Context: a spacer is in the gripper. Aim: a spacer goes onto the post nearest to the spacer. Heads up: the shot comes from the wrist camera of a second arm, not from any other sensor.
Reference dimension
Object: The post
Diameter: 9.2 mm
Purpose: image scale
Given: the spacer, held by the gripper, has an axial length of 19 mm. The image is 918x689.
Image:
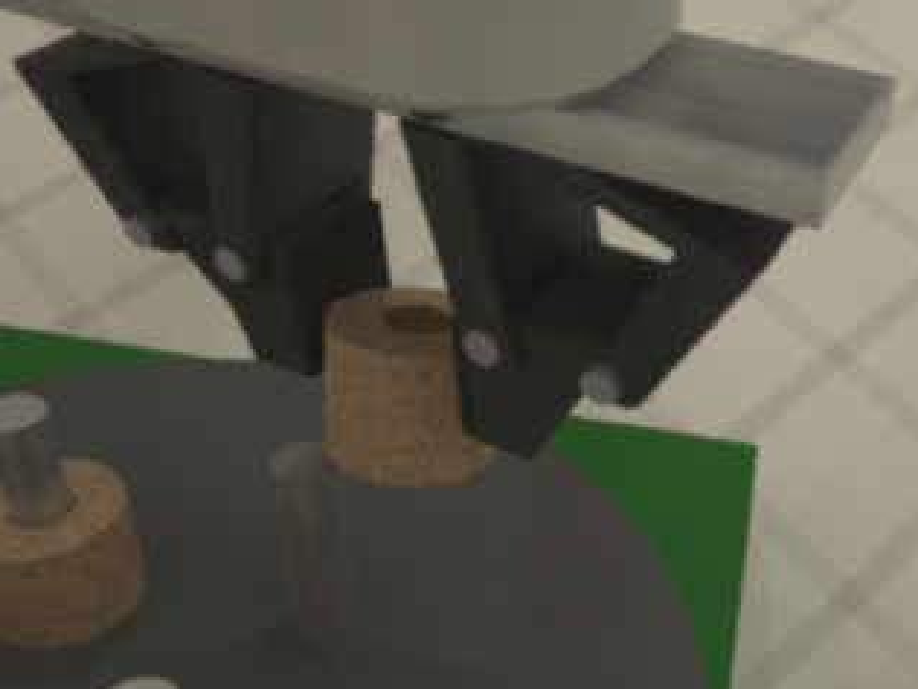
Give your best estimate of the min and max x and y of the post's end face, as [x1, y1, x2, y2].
[271, 441, 339, 482]
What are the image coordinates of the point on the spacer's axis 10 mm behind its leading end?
[414, 380]
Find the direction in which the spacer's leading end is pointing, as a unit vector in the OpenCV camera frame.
[-0.13, 0.89, 0.44]
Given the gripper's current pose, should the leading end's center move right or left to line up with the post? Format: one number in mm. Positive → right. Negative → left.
-14.7
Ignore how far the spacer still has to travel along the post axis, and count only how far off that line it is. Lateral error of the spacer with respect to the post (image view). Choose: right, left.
Right
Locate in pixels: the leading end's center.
[412, 443]
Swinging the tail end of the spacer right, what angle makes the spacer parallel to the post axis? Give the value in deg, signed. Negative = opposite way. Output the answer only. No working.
-5
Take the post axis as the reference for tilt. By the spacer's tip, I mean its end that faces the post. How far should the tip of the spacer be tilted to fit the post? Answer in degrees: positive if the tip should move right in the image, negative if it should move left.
+5°
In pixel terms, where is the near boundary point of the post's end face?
[306, 482]
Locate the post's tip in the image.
[305, 461]
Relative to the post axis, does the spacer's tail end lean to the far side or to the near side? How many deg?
8 degrees to the far side
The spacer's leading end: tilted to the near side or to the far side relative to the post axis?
Near side
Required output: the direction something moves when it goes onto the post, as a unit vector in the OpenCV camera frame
[-0.08, 0.82, 0.57]
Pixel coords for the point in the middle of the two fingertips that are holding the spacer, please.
[426, 367]
